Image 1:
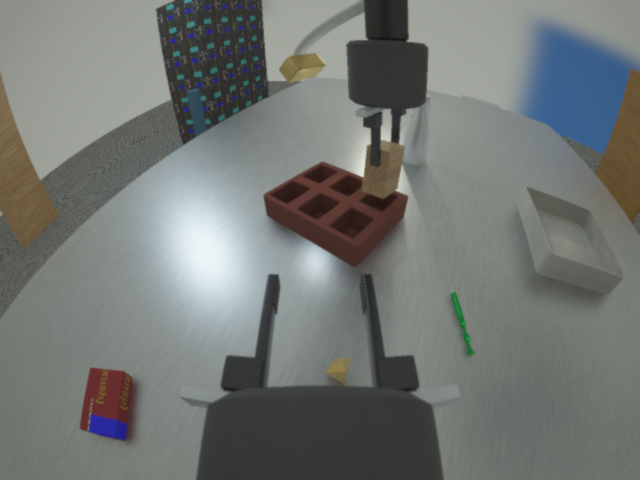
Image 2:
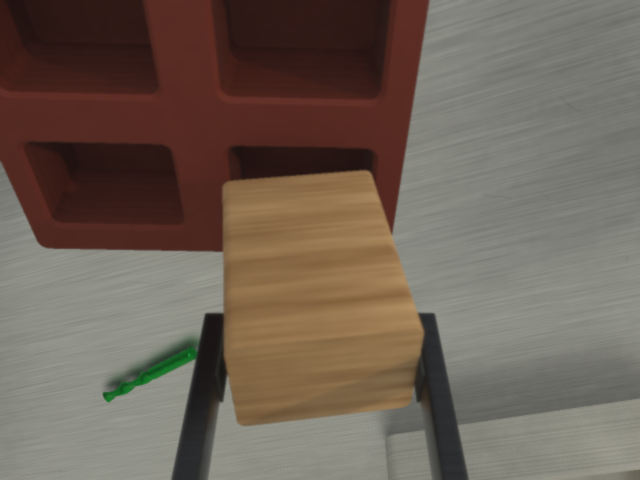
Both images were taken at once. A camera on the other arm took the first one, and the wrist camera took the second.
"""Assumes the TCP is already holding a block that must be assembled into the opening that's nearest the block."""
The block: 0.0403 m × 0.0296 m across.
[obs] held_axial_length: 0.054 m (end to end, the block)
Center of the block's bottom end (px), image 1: (380, 189)
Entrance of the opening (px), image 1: (379, 198)
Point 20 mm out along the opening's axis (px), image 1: (381, 184)
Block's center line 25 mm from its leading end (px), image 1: (383, 169)
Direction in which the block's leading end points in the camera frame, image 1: [-0.04, 0.81, 0.59]
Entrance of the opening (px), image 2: (300, 192)
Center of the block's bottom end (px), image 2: (299, 217)
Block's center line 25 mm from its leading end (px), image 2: (309, 281)
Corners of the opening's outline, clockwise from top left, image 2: (225, 148), (374, 151), (365, 231), (234, 228)
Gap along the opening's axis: 0.012 m
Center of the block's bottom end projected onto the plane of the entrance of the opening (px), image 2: (300, 189)
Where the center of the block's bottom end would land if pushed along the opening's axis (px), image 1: (379, 197)
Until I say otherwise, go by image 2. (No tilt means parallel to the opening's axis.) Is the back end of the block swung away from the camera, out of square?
No
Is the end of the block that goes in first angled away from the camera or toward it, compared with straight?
away
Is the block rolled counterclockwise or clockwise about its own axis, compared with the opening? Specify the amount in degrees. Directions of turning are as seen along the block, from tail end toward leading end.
1° counterclockwise
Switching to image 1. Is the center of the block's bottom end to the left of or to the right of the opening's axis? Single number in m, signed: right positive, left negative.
-0.001
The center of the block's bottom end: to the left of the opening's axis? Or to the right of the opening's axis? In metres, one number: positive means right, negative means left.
-0.001
